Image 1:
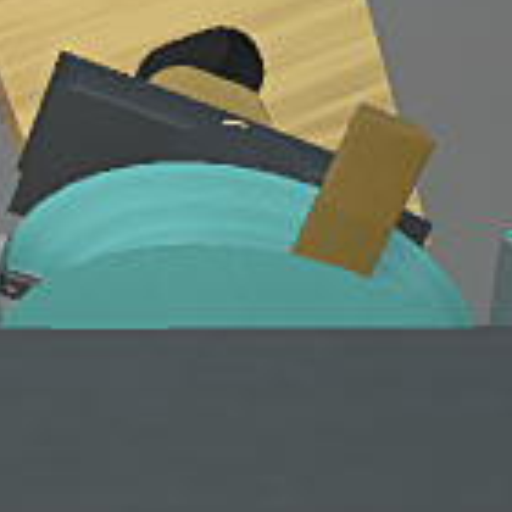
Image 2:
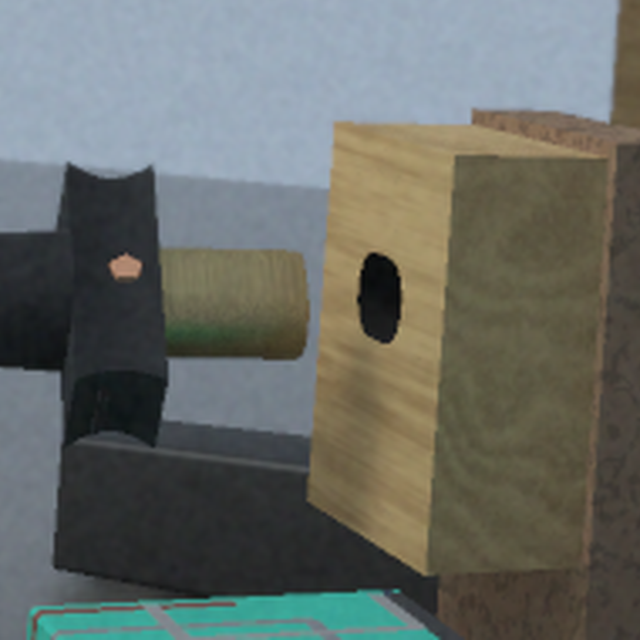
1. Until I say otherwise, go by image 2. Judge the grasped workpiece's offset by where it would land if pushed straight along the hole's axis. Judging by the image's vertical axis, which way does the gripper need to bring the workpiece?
Up

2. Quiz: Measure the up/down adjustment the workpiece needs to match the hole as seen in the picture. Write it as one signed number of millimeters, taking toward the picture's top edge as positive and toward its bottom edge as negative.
+0.9 mm

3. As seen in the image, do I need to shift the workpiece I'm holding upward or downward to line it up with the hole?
upward

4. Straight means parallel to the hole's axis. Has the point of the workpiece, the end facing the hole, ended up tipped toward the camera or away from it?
Toward the camera

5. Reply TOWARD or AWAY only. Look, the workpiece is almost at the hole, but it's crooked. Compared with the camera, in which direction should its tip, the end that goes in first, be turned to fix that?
AWAY

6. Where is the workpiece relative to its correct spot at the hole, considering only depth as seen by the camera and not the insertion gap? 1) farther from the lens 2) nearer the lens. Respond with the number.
1

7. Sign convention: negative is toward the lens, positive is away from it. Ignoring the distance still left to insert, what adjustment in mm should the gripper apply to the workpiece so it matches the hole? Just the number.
-2.5

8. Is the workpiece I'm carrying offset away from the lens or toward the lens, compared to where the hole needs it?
It's offset away from the lens.
